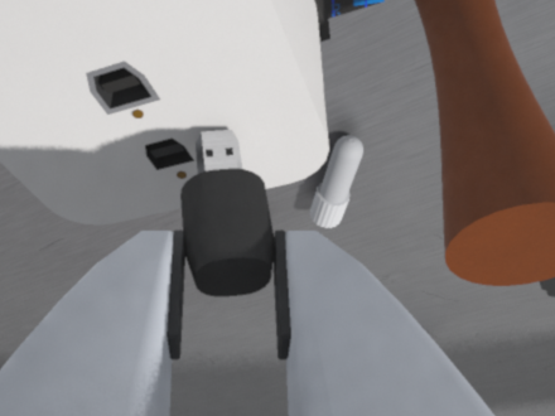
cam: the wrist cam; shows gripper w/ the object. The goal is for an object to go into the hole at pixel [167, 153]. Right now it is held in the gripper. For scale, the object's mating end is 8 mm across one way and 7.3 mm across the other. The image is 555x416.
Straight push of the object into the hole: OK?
Not yet. Swing the object's tail end 7° left and 3° to the far side, pivoting on its tip. Turn it 22° counterclockwise, as seen from its tail end. Shift the object 9 mm left and 6 mm to the far side. Then push it straight in.

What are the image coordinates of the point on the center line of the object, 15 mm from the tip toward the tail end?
(224, 206)

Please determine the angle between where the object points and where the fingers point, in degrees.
6

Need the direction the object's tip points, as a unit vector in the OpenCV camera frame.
[-0.10, -0.79, 0.61]

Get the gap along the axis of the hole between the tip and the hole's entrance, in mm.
2

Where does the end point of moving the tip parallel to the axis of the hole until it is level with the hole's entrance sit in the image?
(217, 137)

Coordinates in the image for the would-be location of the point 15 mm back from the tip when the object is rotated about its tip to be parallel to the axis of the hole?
(214, 208)
